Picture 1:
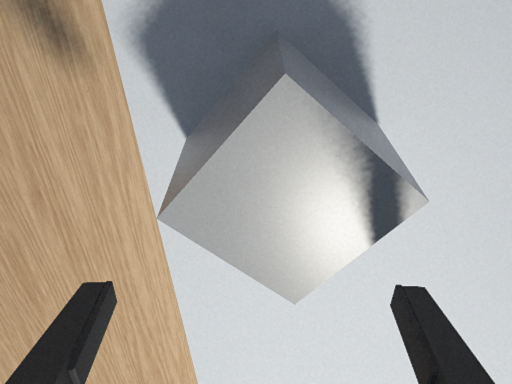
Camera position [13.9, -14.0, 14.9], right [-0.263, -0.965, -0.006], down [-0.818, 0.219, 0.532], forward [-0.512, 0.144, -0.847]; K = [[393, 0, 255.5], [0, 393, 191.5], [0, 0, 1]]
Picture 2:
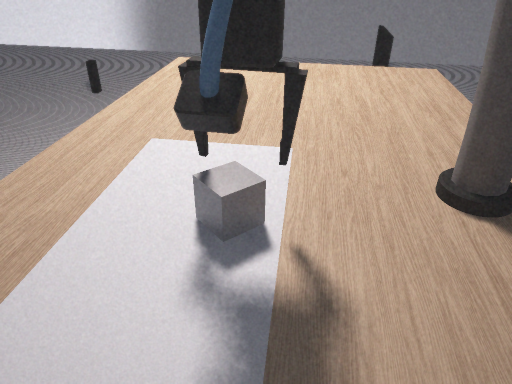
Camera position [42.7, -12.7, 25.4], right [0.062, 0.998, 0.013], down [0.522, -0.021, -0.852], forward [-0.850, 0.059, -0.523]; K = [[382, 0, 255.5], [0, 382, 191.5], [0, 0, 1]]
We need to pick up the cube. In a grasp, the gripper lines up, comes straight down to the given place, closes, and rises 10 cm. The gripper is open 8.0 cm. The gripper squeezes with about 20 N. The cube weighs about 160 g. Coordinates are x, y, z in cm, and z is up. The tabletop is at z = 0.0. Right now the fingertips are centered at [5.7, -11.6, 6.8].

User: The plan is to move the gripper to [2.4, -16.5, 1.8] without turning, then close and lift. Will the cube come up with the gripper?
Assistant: No

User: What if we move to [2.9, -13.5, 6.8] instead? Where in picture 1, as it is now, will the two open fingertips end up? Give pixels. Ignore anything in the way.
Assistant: [207, 341] and [458, 344]

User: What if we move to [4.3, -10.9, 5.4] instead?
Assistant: [127, 290] and [362, 294]
